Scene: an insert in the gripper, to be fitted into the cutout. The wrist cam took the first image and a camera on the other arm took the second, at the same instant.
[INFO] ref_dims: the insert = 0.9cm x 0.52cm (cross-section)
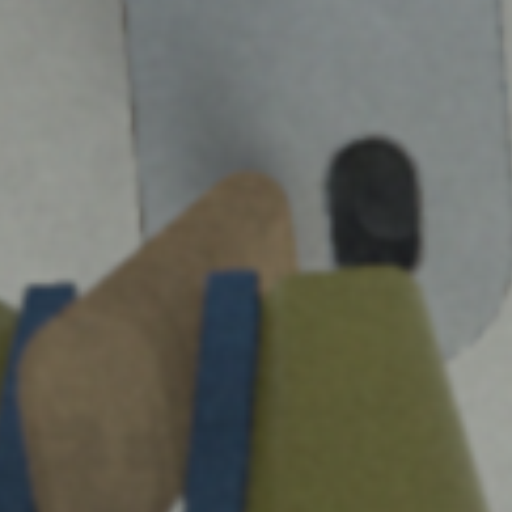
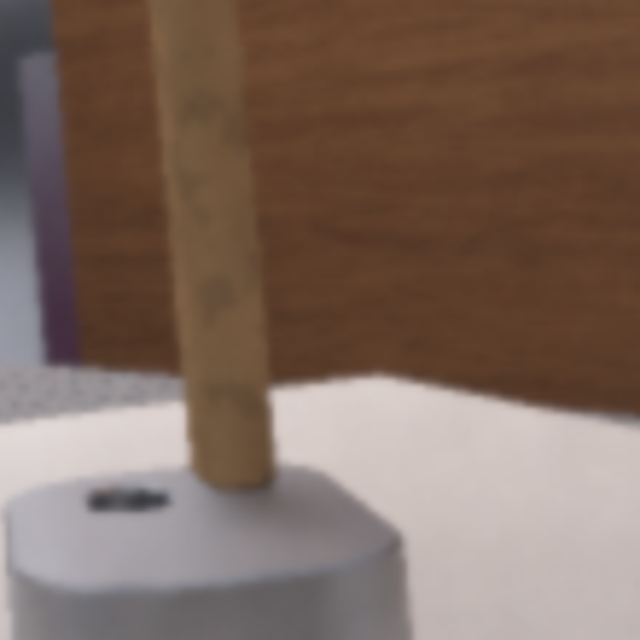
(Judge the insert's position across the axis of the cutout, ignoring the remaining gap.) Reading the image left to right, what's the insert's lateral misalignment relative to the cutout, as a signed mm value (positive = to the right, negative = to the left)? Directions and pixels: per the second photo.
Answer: +7 mm

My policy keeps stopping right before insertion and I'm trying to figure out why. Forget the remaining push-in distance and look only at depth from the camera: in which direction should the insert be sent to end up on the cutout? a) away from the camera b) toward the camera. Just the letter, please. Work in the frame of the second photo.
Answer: b

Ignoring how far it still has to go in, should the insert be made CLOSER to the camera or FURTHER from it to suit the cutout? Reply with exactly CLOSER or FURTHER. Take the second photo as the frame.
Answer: CLOSER

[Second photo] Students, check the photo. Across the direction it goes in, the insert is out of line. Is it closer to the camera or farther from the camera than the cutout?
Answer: Farther
